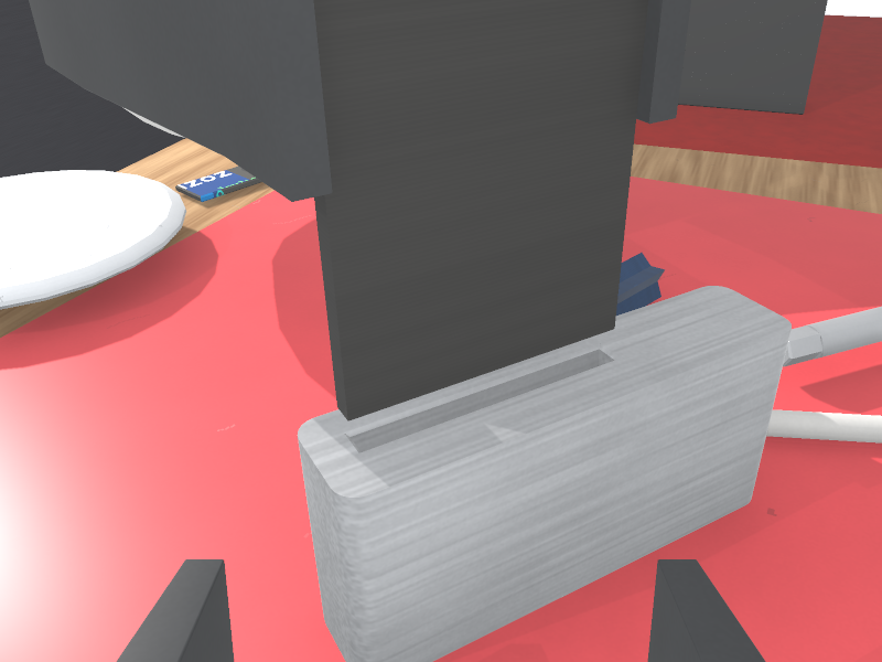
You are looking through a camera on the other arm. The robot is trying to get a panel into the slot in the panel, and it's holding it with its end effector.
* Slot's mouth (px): [490, 393]
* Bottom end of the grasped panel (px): [485, 366]
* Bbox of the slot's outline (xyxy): [349, 345, 615, 449]
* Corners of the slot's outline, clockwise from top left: [349, 433], [599, 345], [615, 357], [361, 449]
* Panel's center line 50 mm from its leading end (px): [487, 39]
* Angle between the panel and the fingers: 90 degrees
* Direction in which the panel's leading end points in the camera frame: [0.02, 0.86, 0.52]
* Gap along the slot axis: 8 mm
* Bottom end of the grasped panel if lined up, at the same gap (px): [491, 352]
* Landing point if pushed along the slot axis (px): [485, 407]
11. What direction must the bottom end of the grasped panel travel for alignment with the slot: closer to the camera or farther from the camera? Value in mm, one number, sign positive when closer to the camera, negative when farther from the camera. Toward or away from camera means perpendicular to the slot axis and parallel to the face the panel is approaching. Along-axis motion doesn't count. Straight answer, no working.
-4
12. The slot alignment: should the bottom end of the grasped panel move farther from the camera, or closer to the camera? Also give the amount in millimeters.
Farther, 4 mm
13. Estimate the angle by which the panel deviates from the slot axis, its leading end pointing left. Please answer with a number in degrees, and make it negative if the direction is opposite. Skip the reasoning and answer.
0
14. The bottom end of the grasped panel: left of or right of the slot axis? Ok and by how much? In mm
Left, 1 mm
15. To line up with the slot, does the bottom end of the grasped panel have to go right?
Yes
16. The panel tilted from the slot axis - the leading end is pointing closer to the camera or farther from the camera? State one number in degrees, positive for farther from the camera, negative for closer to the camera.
0
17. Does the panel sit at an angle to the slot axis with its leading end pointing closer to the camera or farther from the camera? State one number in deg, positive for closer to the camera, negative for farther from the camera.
0
